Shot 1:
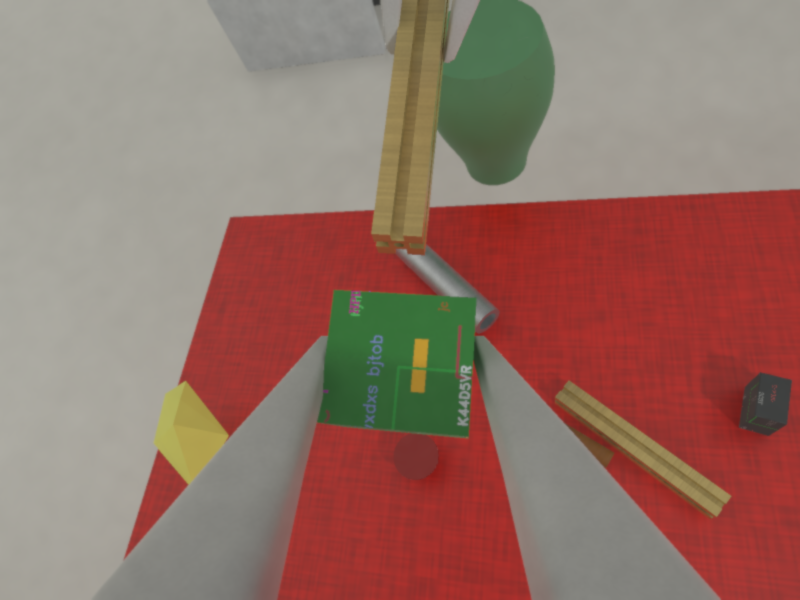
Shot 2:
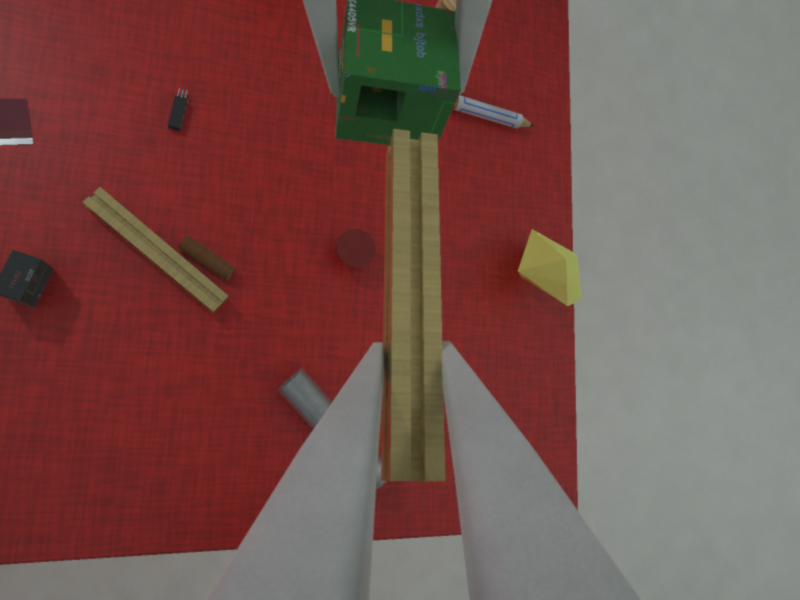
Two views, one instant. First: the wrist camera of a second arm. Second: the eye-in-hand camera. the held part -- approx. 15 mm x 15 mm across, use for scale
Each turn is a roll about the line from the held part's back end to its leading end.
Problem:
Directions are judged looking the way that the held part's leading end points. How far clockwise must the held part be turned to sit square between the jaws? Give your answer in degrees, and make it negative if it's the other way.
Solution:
-13

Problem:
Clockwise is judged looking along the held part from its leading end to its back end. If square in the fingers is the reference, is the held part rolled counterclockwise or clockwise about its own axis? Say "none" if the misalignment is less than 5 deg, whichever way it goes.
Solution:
Counterclockwise

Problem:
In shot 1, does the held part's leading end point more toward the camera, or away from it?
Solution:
Toward

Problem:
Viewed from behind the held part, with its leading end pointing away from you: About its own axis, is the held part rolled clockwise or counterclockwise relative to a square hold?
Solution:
Clockwise
